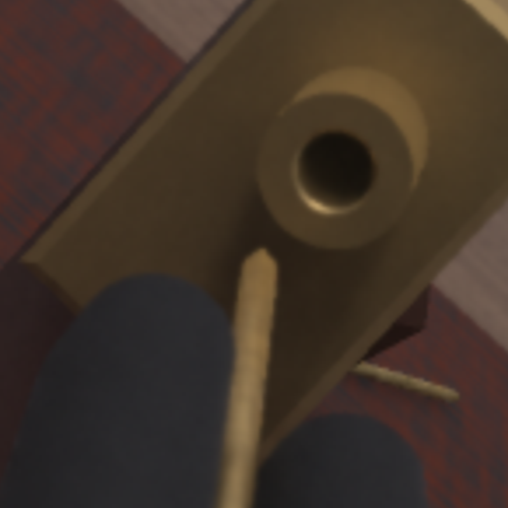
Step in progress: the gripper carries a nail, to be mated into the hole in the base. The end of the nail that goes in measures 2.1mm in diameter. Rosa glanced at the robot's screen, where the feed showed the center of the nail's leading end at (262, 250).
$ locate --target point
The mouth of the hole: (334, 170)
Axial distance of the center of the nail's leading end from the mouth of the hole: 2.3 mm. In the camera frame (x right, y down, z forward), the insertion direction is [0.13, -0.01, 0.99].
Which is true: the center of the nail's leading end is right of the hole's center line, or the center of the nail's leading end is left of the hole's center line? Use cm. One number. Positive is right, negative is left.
-0.42
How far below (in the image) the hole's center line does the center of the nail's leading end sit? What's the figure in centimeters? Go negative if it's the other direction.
0.46
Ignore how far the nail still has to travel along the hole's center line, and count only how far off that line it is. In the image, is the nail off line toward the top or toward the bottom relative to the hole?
Toward the bottom
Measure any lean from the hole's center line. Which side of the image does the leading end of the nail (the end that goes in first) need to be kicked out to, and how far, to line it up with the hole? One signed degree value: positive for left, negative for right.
-6°
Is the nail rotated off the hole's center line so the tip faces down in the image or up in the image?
Up
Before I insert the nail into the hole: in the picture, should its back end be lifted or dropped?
Lifted
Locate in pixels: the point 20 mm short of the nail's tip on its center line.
(243, 395)
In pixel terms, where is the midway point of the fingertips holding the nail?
(230, 443)
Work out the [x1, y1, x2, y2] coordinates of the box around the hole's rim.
[296, 132, 373, 209]
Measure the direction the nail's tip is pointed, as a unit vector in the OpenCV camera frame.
[0.03, -0.17, 0.98]
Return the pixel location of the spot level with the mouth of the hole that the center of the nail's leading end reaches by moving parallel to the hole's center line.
(267, 242)
